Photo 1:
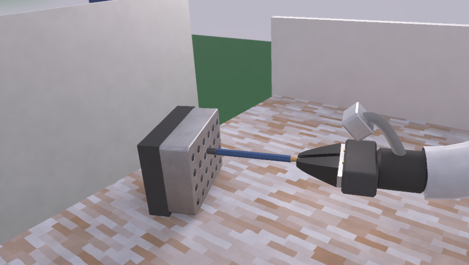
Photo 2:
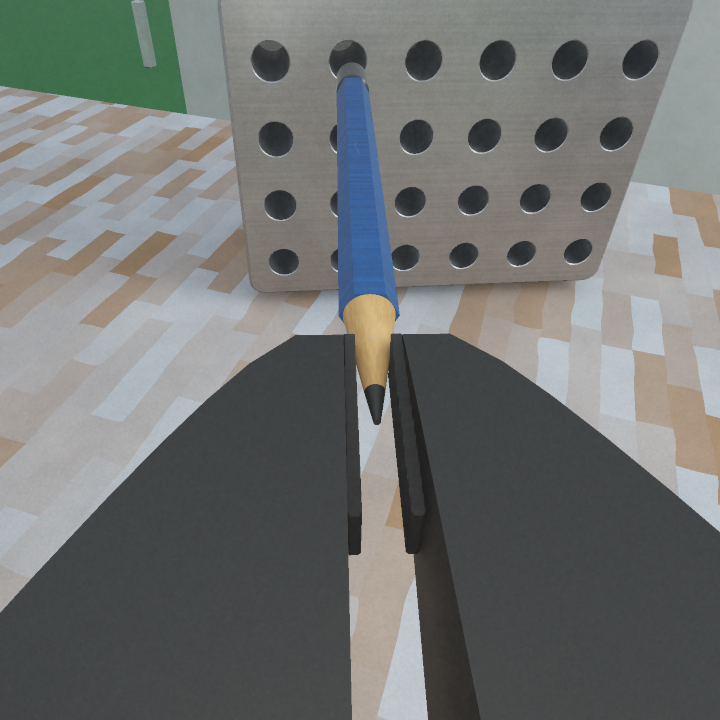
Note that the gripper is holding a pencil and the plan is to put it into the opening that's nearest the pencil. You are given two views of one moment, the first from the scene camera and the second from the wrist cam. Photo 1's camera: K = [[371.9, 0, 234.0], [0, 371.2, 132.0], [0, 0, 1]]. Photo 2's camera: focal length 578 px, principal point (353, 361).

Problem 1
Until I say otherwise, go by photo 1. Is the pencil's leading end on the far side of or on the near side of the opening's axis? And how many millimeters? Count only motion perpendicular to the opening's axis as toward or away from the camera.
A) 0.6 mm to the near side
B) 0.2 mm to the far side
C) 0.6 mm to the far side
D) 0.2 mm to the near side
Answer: C
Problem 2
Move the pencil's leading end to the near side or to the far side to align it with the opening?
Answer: near side
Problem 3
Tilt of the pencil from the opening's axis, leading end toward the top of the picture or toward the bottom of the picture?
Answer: up
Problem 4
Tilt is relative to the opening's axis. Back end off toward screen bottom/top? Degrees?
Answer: Toward screen bottom, 2°
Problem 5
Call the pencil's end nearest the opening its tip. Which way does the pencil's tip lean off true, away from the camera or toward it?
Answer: Away
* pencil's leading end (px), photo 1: (207, 150)
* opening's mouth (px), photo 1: (198, 149)
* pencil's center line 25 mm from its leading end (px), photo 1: (223, 152)
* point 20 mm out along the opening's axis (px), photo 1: (211, 150)
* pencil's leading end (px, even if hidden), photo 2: (351, 78)
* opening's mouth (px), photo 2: (348, 61)
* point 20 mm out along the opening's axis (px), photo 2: (354, 79)
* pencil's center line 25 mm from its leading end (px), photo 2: (353, 104)
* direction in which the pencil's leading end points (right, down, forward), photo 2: [-0.02, -0.67, 0.74]
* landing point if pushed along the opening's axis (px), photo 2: (347, 66)
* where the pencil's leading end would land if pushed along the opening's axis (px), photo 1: (198, 150)
